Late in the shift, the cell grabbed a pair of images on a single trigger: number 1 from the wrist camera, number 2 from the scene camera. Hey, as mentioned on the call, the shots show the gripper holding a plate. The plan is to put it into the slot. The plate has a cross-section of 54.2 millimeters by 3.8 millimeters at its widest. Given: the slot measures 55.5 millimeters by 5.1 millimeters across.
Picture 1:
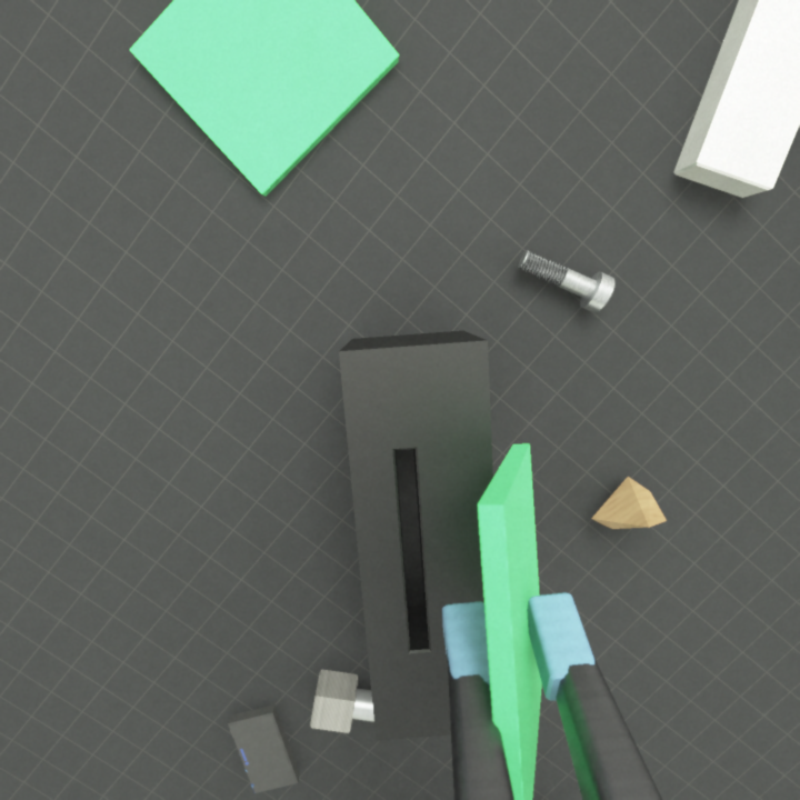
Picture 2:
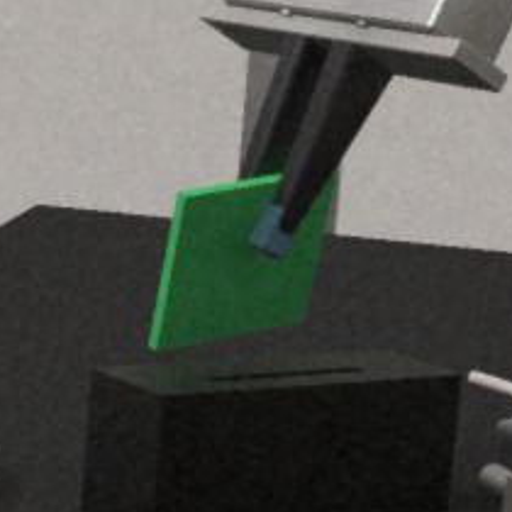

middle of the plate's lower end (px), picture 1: (528, 554)
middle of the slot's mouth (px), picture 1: (412, 554)
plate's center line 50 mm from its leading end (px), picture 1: (503, 680)
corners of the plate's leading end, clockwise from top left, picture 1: (513, 444), (529, 443), (543, 662), (527, 660)
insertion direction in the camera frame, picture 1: [-0.02, -0.19, 0.98]
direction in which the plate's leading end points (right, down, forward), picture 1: [0.31, -0.09, 0.95]
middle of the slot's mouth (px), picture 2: (286, 373)
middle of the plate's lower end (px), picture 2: (227, 333)
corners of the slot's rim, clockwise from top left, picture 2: (202, 377), (356, 367), (367, 370), (213, 381)
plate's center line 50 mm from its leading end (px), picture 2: (258, 184)
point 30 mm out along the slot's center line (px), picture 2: (295, 270)
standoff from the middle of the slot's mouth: 6 mm
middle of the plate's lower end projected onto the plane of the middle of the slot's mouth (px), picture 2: (225, 353)
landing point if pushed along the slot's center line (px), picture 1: (522, 542)
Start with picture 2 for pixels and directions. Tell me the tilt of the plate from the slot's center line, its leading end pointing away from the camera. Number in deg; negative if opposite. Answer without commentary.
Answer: 19
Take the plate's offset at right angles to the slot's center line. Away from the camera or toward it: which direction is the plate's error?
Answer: Away from the camera.
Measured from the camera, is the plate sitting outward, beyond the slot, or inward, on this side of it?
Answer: Outward
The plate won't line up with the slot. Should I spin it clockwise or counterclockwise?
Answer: Spin it 2° clockwise.
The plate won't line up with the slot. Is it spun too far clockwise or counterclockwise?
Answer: It's spun 2° too far counterclockwise.
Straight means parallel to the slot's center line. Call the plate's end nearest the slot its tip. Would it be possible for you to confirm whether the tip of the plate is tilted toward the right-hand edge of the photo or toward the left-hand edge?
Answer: It is tilted toward the left-hand edge.
